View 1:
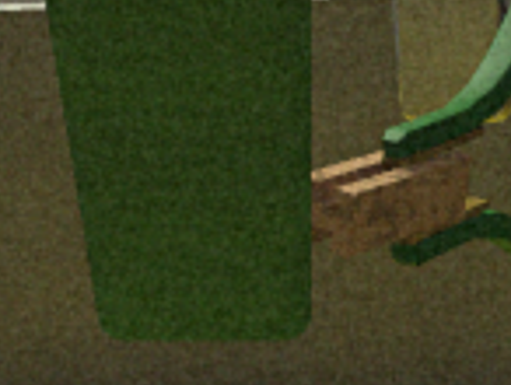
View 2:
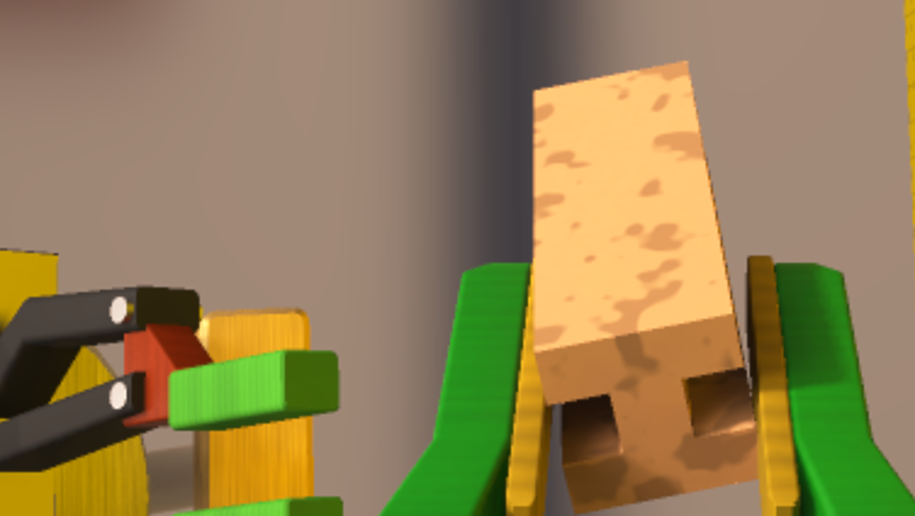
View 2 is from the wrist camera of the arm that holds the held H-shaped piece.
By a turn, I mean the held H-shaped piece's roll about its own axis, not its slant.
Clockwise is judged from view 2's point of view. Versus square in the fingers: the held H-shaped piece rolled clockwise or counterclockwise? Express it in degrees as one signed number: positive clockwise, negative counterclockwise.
-11

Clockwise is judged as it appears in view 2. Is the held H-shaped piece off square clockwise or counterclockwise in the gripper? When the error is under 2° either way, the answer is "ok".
Counterclockwise

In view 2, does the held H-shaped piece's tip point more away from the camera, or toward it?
Away

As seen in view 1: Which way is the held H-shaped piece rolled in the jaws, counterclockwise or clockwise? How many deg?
11° clockwise
